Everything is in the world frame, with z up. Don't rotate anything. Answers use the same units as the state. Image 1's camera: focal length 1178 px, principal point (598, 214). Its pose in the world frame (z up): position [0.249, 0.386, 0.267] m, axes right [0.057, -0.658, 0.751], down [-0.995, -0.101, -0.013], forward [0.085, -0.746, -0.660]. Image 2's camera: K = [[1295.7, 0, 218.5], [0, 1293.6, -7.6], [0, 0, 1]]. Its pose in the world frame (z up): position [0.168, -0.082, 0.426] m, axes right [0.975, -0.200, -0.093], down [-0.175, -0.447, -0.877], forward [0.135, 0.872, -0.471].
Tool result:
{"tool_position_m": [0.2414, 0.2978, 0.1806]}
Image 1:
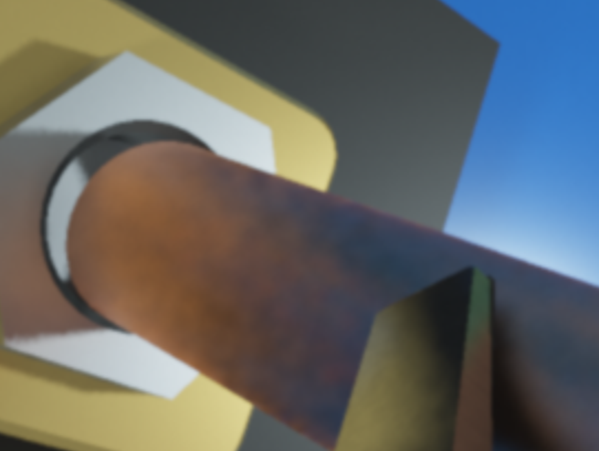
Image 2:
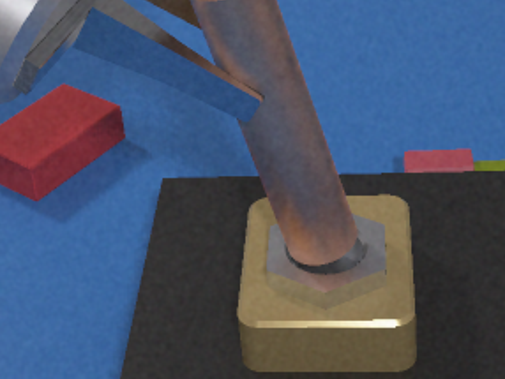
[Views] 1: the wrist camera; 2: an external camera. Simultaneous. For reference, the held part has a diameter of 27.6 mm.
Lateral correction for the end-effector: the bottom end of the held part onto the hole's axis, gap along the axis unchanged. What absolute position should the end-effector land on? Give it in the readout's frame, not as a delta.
[0.2426, 0.2976, 0.1806]
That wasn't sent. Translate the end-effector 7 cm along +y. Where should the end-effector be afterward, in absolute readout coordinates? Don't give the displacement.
[0.2414, 0.3678, 0.1806]
